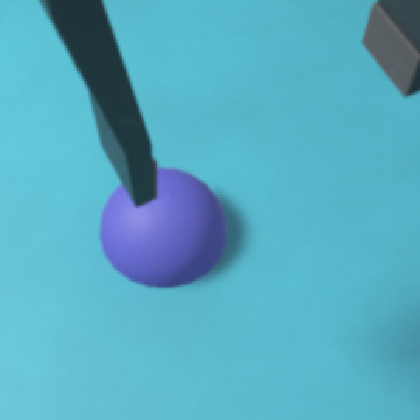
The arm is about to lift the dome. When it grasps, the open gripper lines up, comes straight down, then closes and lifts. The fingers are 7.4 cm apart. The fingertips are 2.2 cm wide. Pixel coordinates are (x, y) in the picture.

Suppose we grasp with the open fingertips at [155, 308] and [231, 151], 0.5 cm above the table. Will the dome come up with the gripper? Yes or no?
Yes
